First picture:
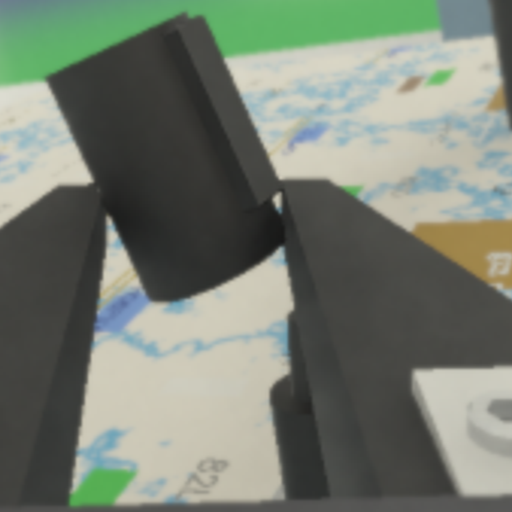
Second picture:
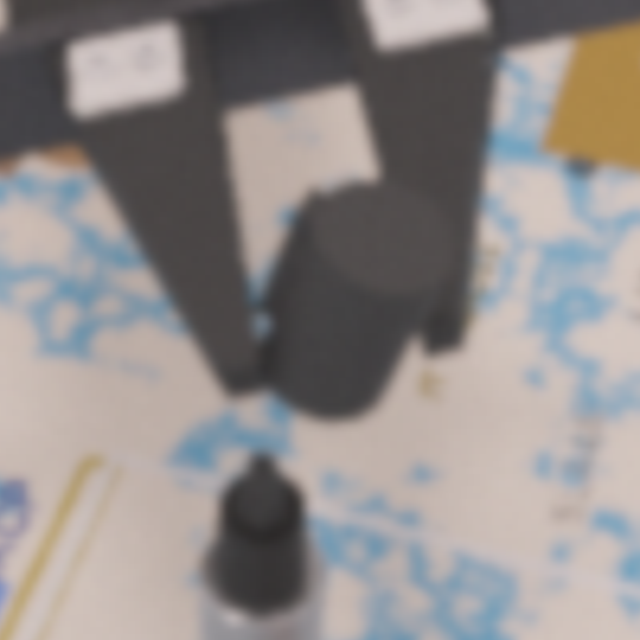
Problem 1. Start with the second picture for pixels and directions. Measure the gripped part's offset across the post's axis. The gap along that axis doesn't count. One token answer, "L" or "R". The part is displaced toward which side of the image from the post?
R
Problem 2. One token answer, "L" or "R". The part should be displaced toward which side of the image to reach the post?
L
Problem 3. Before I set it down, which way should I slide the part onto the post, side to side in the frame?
Left
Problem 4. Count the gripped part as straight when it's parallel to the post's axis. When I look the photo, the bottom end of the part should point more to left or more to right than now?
right
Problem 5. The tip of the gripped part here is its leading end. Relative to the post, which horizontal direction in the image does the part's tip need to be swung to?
Right
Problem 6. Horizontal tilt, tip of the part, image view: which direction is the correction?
Right
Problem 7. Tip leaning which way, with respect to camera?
Away from the camera.
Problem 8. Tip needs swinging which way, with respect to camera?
Toward the camera.
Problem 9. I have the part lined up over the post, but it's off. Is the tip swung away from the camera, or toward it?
Away from the camera.
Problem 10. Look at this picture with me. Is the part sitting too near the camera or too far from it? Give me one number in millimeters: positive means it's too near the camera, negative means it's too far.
-8.3 mm
